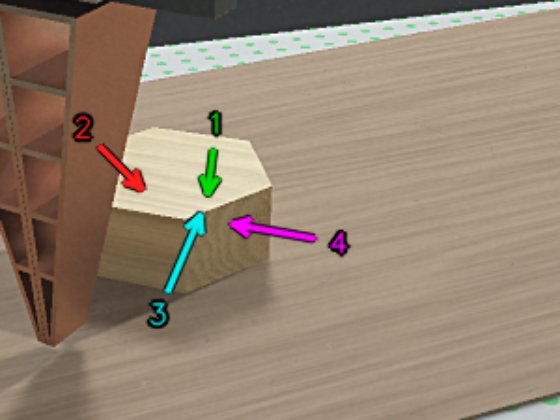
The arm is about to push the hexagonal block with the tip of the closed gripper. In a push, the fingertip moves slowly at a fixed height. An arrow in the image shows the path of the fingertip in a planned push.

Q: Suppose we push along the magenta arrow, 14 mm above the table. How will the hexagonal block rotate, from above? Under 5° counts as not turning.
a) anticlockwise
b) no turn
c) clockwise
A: b
